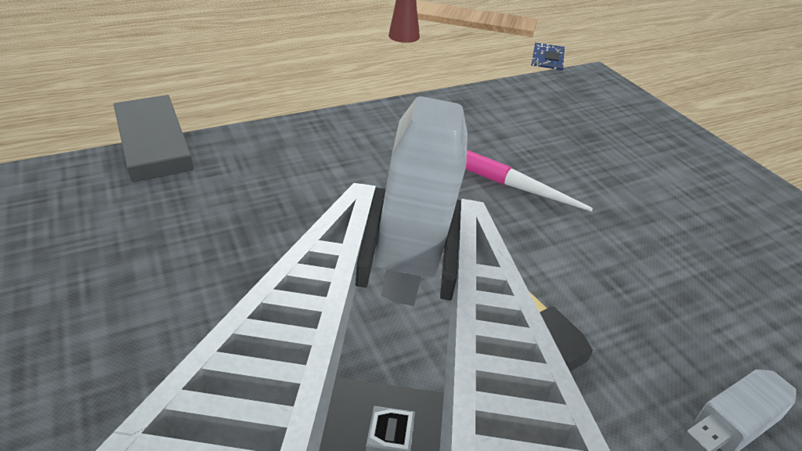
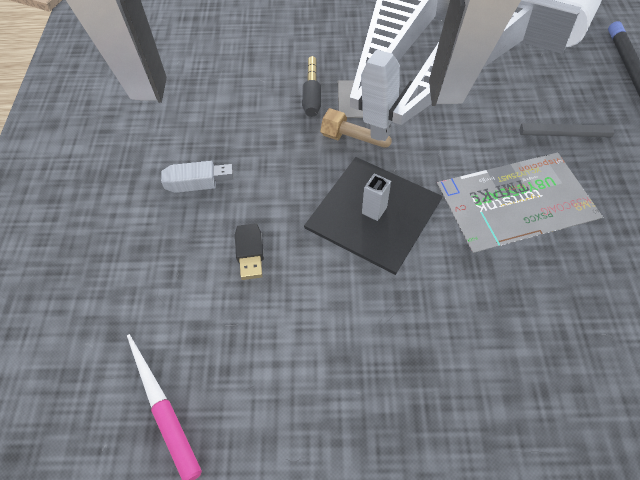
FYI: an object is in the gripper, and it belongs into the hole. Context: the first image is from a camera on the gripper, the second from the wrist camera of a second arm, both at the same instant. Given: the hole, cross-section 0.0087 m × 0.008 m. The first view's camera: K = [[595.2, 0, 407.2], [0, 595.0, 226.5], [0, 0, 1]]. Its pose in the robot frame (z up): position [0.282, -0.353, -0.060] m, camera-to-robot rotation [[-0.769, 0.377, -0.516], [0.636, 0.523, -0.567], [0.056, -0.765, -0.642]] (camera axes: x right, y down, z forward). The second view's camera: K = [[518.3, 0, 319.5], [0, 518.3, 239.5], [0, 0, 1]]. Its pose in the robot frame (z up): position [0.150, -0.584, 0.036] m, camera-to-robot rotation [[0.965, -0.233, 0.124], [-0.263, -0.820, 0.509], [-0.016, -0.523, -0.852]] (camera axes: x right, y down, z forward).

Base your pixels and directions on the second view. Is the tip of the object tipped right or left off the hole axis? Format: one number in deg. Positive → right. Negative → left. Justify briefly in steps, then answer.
Tip at (381, 135)
30 mm back along its center line: (380, 85)
If it were straight, that would be at (387, 87)
The difference has a component of 6.6 px left
At about 2.28 px/mm, that's 6.6 / 2.28 = 2.9 mm
Its top leans asin(2.9 / 30) = 6° that way, so its tip points right
So: +6
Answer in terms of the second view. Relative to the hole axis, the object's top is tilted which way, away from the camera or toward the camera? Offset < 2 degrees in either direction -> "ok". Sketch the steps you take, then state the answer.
If it were straight, the object would be seen about 43° from end-on
It's seen about 46° from end-on
Its top leans 46 - 43 = 3° away from the camera, so its tip points toward the camera
So: away
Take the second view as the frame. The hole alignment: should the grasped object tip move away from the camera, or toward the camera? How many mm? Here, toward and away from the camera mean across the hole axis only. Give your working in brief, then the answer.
The second view: tip at (381, 135), hole at (377, 183)
The first view: tip at (399, 290), hole at (391, 427)
Let g be the gap along the axis, d the offset away from the second view's camera, and s the offset to the right in the second view
s ≈ -1.4 mm
In the second view it looks 23.6 mm out along the axis: 0.62 g + 0.79 d = 23.6
In the first view it looks 28.4 mm out along the axis: 0.52 g - 0.81 d - 0.26 s = 28.4
Solving: g = 45.2 mm, d = -5.6 mm
So: away, 5.6 mm
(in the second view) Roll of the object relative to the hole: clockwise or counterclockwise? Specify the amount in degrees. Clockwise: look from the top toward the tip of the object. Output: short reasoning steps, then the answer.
Across its tip, its midline runs from (374, 133) to (388, 137)
Matched to the hole, that would run from (374, 132) to (387, 137)
So it's rolled about 1° counterclockwise
So: counterclockwise, 1 degree
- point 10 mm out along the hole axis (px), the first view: (392, 405)
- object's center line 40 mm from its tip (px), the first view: (433, 133)
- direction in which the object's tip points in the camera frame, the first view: [-0.16, 0.75, 0.64]
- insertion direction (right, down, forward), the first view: [-0.06, 0.76, 0.64]
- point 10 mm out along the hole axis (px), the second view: (379, 172)
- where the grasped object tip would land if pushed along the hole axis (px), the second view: (374, 191)
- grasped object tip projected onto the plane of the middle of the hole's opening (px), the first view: (391, 408)
